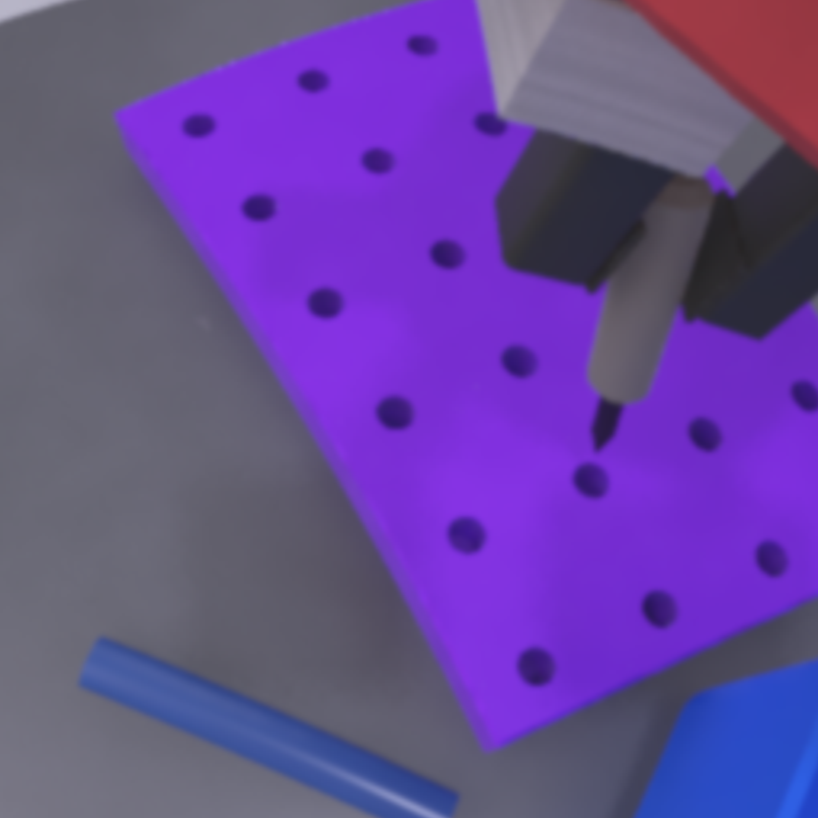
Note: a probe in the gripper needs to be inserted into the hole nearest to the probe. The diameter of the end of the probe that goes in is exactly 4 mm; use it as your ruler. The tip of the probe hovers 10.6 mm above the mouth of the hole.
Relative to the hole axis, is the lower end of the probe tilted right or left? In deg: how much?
Right, 3°

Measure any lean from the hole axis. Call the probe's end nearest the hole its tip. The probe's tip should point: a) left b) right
a

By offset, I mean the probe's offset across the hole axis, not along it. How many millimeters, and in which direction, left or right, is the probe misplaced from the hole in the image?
2 mm, left

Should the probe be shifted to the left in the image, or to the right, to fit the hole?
It should be shifted to the right.

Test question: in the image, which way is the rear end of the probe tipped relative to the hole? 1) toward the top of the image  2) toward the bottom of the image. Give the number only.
1

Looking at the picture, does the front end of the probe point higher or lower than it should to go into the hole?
lower

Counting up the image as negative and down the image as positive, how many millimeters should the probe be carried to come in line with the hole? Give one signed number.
+1 mm
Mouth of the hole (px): [591, 480]
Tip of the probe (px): [596, 452]
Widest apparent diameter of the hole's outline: 40 px
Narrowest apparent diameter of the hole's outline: 34 px
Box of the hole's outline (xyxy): [572, 462, 610, 499]
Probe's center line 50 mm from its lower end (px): [659, 238]
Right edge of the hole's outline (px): [610, 482]
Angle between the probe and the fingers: 18°
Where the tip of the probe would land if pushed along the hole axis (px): [581, 472]
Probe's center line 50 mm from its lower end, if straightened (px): [698, 317]
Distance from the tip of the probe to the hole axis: 2 mm
